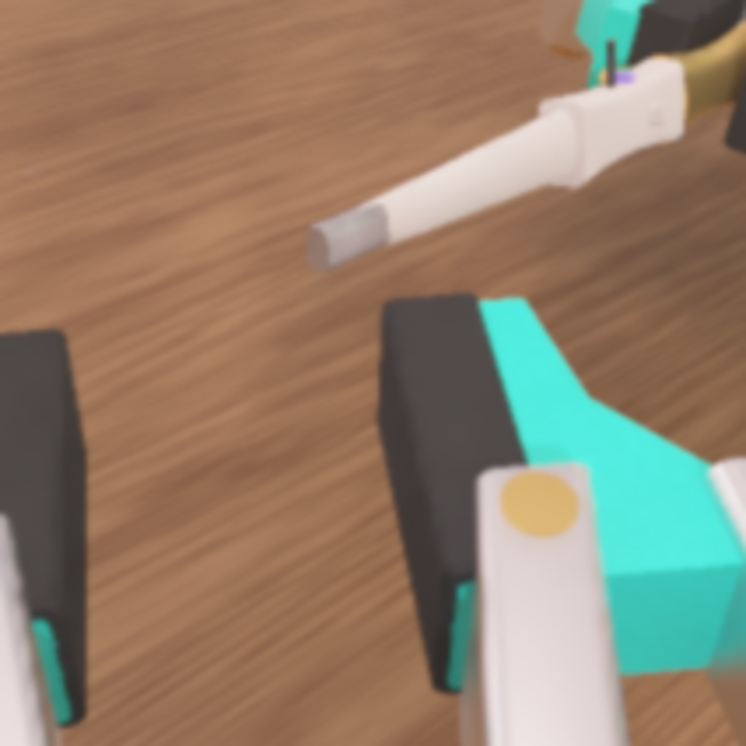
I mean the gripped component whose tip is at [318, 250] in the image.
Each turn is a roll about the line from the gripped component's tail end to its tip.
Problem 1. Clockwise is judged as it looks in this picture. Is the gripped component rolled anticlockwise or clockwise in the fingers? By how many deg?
anticlockwise, 18 degrees
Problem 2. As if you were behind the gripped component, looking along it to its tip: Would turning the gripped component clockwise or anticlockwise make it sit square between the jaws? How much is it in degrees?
anticlockwise, 18 degrees
